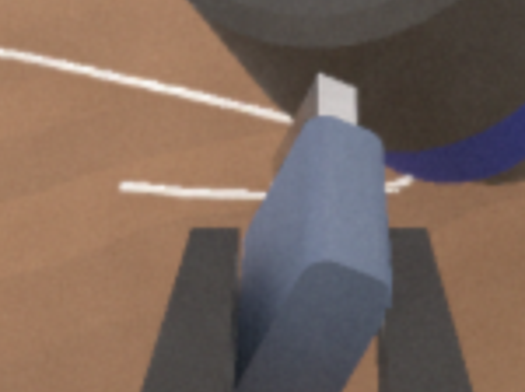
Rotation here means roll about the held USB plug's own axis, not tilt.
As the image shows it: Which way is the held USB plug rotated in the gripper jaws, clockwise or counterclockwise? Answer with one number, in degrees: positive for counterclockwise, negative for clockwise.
-25
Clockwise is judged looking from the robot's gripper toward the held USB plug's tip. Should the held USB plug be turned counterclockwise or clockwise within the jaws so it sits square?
Counterclockwise
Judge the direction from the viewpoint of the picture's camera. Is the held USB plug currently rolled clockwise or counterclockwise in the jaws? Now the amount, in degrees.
25° clockwise
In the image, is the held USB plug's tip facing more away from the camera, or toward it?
Away
